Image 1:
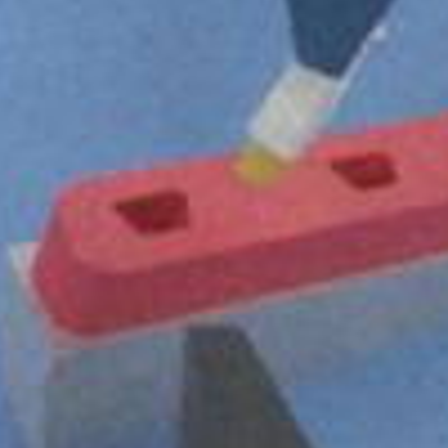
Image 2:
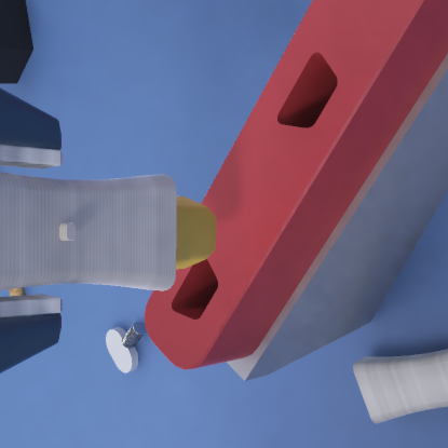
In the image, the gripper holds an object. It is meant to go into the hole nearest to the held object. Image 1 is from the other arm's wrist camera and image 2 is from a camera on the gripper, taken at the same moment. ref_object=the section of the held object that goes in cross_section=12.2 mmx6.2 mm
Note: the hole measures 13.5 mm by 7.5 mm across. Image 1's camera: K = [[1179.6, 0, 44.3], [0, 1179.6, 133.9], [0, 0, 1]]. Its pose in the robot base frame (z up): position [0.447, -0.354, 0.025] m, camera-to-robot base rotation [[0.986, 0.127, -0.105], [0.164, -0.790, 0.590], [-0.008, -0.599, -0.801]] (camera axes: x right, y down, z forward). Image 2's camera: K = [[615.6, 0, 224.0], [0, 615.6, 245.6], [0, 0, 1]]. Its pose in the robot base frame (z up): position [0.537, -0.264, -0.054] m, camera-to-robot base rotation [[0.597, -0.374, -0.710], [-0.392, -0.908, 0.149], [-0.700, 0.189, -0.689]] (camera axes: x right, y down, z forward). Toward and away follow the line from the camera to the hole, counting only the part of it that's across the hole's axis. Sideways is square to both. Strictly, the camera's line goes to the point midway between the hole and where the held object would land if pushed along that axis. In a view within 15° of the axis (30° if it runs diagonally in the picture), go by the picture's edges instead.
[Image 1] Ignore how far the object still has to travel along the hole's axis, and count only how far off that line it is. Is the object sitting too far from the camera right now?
Yes

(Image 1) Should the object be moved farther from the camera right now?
No

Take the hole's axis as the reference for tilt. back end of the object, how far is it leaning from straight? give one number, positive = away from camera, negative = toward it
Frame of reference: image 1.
-2°

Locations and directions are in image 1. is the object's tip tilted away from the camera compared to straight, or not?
yes

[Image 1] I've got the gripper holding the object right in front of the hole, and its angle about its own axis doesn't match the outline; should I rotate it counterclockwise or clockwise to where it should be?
Rotate it 34° clockwise.

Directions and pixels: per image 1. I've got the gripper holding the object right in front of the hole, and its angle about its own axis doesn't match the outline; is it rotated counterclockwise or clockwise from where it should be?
It's rotated 34° counterclockwise from where it should be.
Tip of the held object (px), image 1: (261, 167)
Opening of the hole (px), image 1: (157, 213)
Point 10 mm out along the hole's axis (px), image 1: (176, 172)
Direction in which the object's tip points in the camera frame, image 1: [-0.23, 0.63, 0.74]
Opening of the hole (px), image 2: (196, 291)
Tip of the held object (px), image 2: (205, 232)
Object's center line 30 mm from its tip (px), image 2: (65, 231)
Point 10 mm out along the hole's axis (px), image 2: (161, 293)
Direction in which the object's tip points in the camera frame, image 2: [0.58, -0.01, 0.81]
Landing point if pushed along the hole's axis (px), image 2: (239, 234)
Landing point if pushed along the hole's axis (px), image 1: (239, 207)

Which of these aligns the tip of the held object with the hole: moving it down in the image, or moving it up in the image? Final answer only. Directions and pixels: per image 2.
Down

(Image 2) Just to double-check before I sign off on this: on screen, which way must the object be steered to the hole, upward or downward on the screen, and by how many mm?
Downward, 10 mm
